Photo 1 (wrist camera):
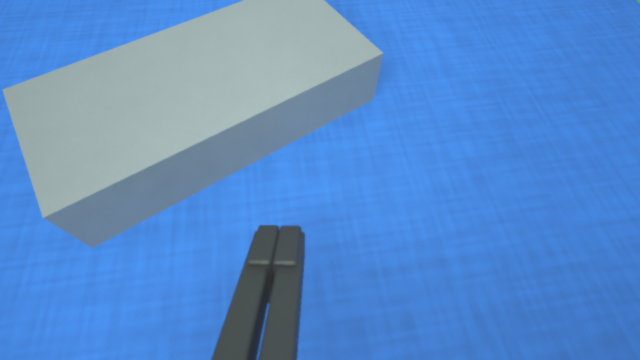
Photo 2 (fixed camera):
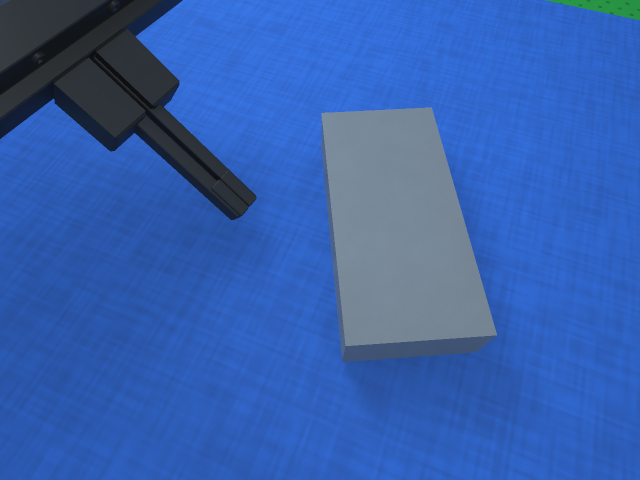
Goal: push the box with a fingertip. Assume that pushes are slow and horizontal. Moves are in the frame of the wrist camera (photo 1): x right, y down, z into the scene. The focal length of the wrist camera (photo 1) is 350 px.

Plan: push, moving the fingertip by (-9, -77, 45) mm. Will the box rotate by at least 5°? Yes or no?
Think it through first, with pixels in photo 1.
The push goes from (280, 243) to (270, 33).
In photo 1, it goes mostly up.
The center of mass is at (210, 95). Projected to the push's height, it's at (208, 87).
The push's line passes right of the center of mass.
Pushing up, right of the center of mass, turns it counterclockwise.
Answer: Yes

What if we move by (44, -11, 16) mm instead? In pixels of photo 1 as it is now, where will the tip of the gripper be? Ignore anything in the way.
(422, 199)
